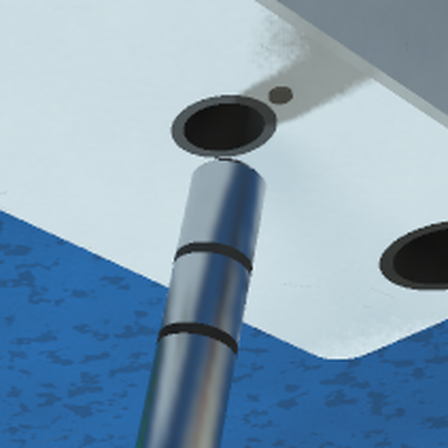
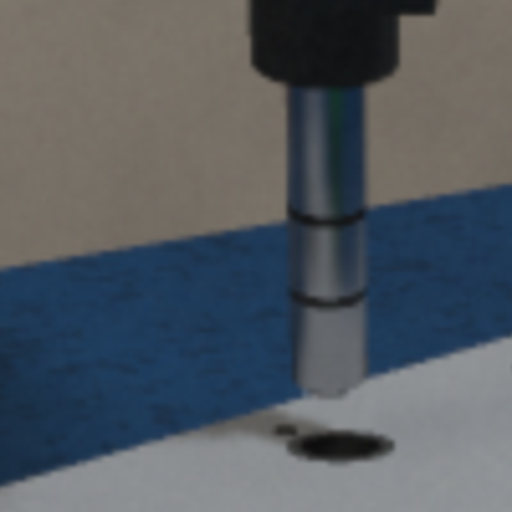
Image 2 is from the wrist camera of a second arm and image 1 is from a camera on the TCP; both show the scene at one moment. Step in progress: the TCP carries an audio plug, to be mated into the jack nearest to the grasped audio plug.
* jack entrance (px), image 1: [224, 127]
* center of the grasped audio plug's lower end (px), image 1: [230, 173]
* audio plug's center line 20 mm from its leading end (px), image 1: [190, 381]
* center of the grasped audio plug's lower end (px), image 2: [329, 384]
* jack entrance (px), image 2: [340, 446]
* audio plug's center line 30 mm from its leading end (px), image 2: [324, 60]
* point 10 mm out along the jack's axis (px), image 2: [338, 334]
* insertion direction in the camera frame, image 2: [-0.05, 0.95, 0.31]
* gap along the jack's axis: 5.5 mm
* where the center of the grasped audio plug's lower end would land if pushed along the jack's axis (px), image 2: [330, 446]
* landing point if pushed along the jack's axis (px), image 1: [225, 121]

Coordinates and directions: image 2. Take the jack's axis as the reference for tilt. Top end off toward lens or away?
toward

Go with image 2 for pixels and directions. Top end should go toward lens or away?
away
